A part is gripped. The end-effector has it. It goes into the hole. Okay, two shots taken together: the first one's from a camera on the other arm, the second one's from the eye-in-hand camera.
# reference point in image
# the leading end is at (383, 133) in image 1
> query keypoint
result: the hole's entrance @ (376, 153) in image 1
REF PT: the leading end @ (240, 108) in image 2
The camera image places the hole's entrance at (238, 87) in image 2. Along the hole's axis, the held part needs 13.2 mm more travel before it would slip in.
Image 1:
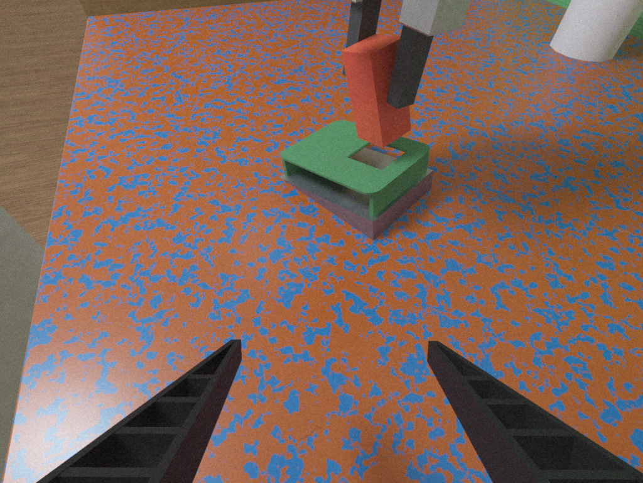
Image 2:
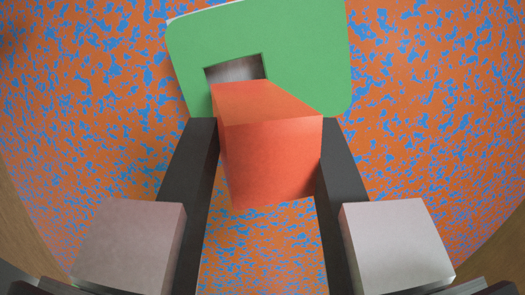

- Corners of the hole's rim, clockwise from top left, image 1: (347, 156), (372, 139), (406, 150), (381, 169)
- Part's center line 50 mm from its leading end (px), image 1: (373, 55)
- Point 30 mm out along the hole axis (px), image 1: (377, 111)
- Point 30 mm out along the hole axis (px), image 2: (246, 112)
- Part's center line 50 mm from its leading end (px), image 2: (270, 155)
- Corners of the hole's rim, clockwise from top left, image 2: (203, 68), (261, 53), (271, 106), (218, 120)
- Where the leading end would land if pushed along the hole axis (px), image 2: (237, 97)
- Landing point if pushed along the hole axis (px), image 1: (383, 151)

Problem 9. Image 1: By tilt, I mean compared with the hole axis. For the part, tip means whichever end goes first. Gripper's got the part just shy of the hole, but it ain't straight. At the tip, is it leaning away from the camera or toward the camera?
Away

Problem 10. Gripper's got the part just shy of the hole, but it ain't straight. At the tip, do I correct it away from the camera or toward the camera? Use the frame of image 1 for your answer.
Toward

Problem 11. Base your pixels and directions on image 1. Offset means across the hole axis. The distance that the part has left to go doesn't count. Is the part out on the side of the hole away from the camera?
Yes

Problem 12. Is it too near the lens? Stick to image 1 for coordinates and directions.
No

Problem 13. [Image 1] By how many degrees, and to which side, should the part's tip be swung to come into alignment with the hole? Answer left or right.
8.3 degrees, left

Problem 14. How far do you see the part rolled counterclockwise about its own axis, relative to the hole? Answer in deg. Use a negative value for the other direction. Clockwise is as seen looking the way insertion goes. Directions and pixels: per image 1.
-10.9

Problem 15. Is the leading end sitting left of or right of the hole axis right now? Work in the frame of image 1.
Right

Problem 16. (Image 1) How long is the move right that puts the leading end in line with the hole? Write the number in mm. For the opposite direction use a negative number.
-4
